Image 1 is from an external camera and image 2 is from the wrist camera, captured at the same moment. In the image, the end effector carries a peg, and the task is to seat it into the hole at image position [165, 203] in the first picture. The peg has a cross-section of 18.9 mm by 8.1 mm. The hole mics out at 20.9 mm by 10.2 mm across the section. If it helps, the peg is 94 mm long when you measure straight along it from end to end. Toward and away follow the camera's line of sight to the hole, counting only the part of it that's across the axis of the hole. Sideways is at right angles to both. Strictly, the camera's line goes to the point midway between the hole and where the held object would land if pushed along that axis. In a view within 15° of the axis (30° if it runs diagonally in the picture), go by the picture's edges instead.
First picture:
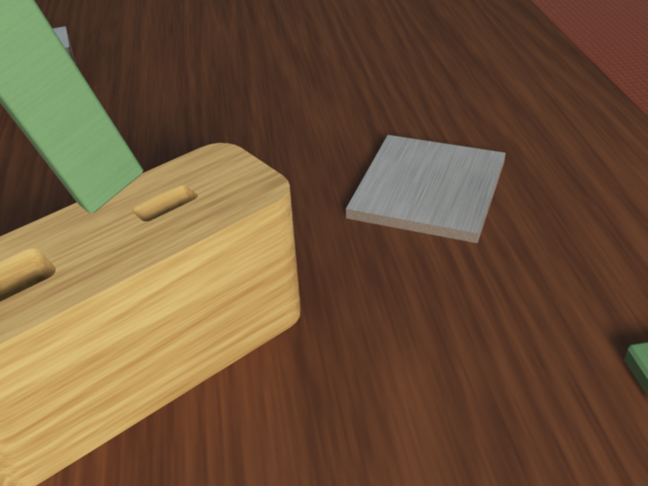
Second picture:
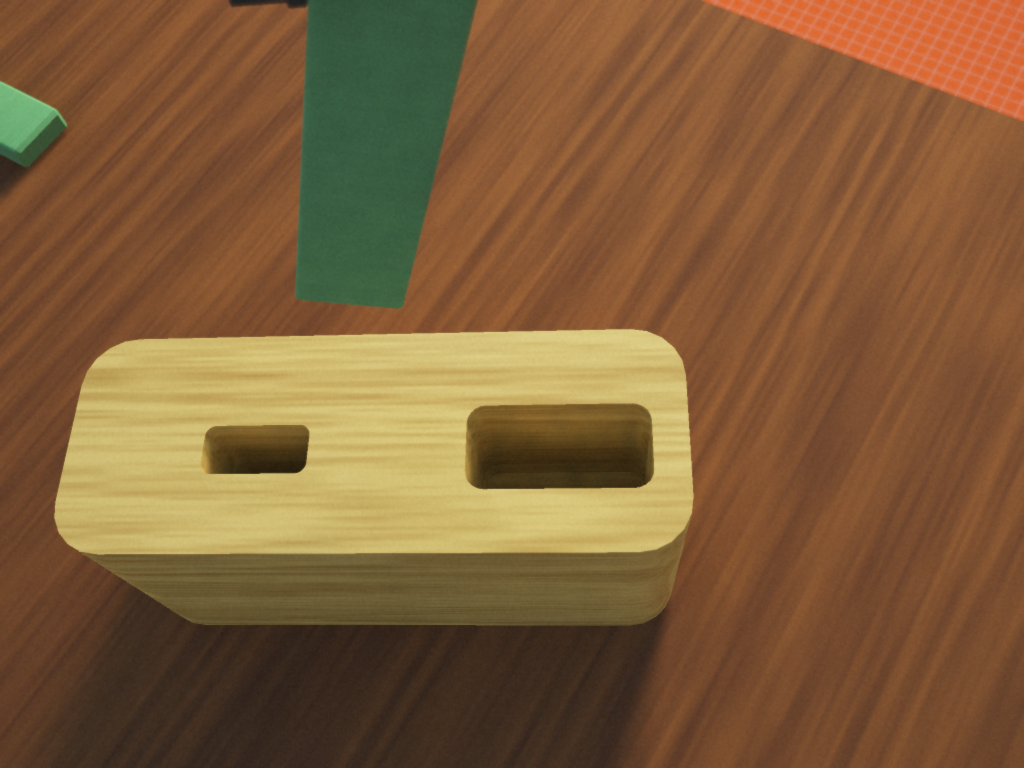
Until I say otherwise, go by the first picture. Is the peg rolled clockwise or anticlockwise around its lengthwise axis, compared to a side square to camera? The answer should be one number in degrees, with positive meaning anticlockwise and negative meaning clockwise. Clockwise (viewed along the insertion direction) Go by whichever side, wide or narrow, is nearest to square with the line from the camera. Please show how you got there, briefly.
Across its tip, its midline runs from (89, 208) to (135, 170)
Square to the camera, that would run from (86, 206) to (138, 173)
So it's rolled about 10° anticlockwise
Final answer: 10

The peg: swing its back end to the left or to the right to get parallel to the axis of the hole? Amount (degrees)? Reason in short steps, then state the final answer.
Tip at (112, 189)
50 mm back along its center line: (7, 40)
If it were straight, that would be at (65, 14)
The difference has a component of 61.5 px to the left
At about 4.55 px/mm, that's 61.5 / 4.55 = 13.5 mm
Its back end leans asin(13.5 / 50) = 16° that way, so its tip points to the right
Final answer: 16 deg right

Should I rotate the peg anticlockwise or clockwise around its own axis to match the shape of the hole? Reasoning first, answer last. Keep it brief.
Across its tip, its midline runs from (89, 208) to (135, 170)
Matched to the hole, that would run from (88, 208) to (136, 171)
So it's rolled about 2° anticlockwise
Final answer: clockwise

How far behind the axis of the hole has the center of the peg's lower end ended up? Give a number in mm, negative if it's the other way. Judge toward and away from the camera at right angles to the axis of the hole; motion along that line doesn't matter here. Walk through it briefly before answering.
The first picture: tip at (112, 189), hole at (165, 203)
The second picture: tip at (350, 287), hole at (255, 449)
Let g be the gap along the axis, d the offset away from the first picture's camera, and s the offset to the right in the first picture
s ≈ -14.0 mm
In the first picture it looks 6.5 mm out along the axis: 0.82 g + 0.57 d + 0.02 s = 6.5
In the second picture it looks 30.2 mm across the axis (right is positive): -0.89 d - 0.45 s = 30.2
Solving: g = 26.9 mm, d = -26.9 mm
Final answer: -26.9

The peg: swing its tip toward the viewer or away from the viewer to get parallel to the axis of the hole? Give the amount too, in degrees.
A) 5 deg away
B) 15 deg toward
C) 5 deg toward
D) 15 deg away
C
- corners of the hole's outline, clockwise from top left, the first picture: (129, 209), (184, 183), (200, 196), (145, 223)
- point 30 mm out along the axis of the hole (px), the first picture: (147, 123)
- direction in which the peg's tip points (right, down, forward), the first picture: [0.27, 0.62, 0.73]
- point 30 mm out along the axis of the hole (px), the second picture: (201, 381)
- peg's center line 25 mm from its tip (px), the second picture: (361, 208)
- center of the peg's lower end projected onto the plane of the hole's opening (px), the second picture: (379, 357)
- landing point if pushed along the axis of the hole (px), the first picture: (132, 262)

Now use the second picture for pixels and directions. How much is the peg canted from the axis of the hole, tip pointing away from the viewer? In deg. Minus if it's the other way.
10

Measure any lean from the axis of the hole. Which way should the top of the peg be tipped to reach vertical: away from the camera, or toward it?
away
